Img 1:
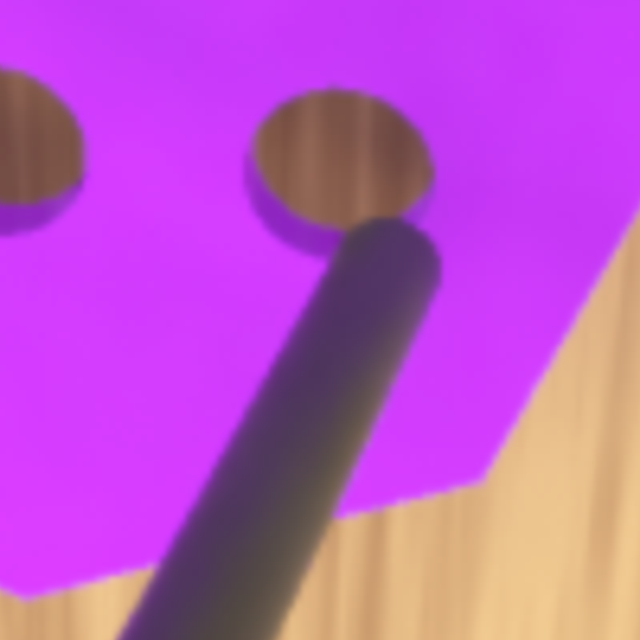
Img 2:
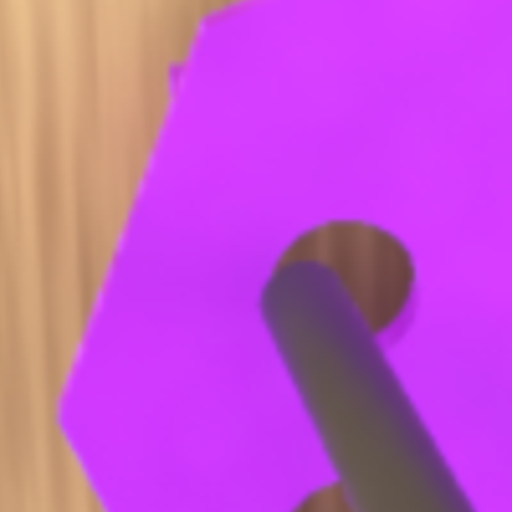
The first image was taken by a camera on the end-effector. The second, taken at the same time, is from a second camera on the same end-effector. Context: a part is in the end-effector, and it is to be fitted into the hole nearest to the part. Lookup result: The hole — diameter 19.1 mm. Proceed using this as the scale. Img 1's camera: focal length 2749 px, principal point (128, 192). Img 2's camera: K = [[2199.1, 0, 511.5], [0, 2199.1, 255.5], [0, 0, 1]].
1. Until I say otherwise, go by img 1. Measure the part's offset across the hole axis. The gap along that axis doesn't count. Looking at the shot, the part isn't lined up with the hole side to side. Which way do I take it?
Left

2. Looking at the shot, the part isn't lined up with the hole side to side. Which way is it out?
Right

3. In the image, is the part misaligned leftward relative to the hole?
No

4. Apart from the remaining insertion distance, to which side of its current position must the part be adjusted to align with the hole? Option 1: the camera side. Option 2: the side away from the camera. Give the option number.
1

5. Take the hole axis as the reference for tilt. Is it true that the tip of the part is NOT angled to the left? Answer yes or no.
yes

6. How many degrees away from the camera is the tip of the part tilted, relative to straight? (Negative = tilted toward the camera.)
3°

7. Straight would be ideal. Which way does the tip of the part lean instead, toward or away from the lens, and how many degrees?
Away from the lens, 3°

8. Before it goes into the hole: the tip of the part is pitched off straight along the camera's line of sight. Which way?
Away from the lens
